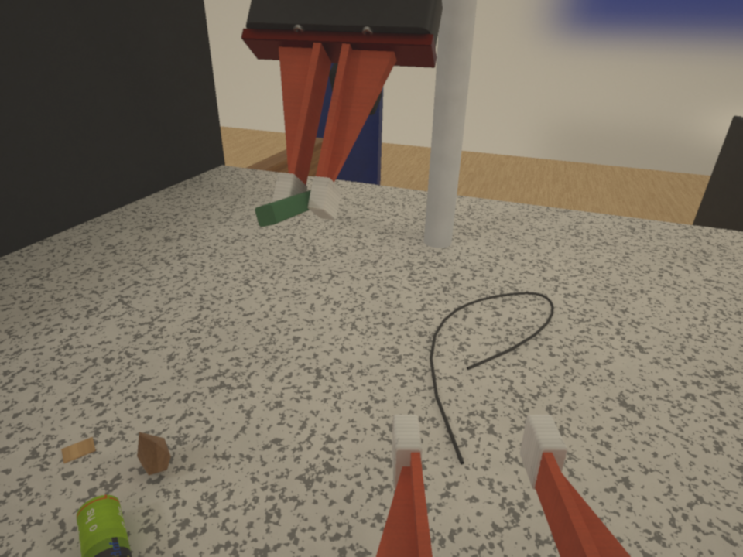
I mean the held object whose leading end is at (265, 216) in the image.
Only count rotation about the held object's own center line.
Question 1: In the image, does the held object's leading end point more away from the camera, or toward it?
toward

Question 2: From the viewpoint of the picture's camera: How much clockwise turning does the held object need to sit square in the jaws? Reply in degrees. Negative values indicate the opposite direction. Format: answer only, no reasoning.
17

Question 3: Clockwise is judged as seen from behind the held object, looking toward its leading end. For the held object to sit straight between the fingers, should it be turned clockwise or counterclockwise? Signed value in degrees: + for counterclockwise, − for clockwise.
17
